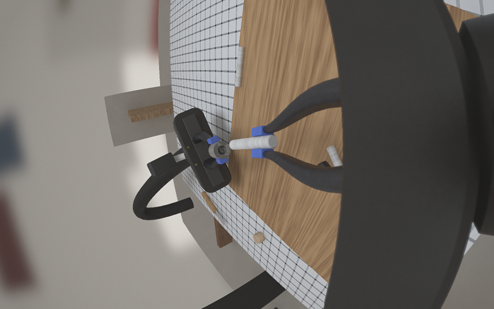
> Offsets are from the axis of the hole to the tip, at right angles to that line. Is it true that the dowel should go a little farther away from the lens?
No

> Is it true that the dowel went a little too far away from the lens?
Yes

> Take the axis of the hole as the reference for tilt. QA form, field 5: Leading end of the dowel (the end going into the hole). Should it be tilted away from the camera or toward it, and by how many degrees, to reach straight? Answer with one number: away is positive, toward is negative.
5°

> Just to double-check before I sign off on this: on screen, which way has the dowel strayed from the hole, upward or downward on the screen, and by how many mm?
Upward, 5 mm

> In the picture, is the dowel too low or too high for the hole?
It's too high in the picture.

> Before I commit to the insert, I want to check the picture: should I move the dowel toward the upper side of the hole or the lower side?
Move it toward the lower side in the picture.
